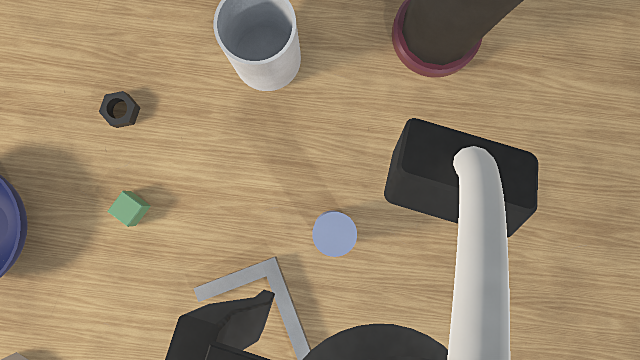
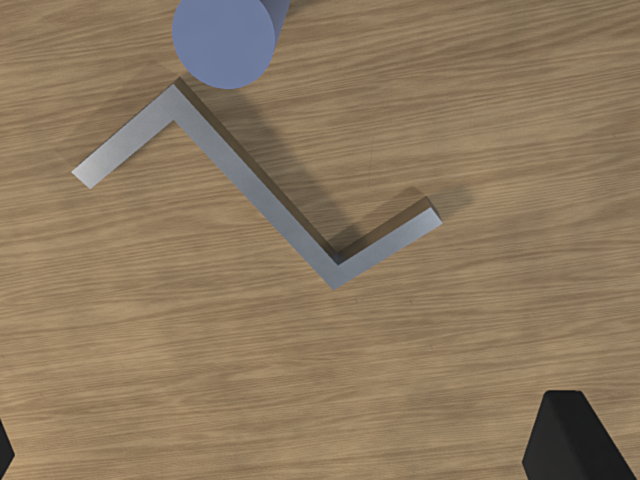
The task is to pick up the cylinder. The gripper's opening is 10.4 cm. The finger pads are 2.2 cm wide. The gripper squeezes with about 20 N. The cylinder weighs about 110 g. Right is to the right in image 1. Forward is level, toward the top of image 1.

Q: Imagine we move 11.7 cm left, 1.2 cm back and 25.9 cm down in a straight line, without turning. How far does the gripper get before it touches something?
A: About 25.0 cm
